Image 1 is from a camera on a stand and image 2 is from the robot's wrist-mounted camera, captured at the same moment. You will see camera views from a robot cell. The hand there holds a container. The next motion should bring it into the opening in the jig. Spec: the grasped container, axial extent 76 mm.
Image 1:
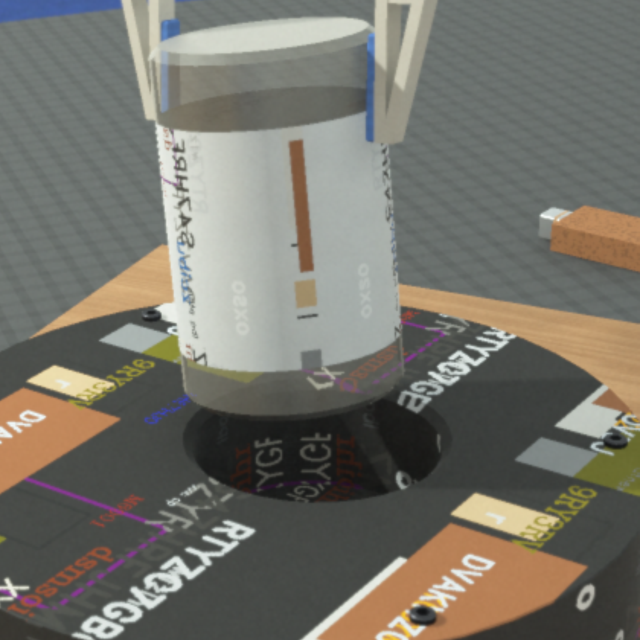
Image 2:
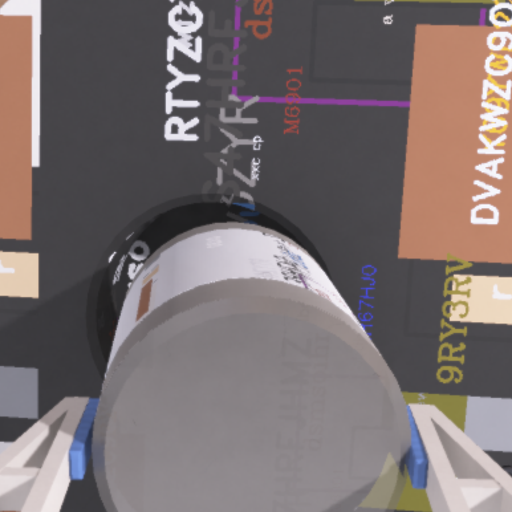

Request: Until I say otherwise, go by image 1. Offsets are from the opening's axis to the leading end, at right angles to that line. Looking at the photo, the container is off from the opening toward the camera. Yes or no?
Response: No
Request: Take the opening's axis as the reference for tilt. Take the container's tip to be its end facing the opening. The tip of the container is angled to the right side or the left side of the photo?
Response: It is angled to the right side.
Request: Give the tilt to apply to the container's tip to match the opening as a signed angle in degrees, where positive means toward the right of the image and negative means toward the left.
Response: -4°
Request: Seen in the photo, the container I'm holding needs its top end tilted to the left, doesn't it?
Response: No
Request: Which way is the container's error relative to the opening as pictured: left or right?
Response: Left
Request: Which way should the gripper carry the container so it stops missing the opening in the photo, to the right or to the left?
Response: It should carry it to the right.
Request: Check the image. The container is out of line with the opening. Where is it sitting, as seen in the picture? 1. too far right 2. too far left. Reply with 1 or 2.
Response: 2
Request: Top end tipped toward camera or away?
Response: away
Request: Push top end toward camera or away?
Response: toward
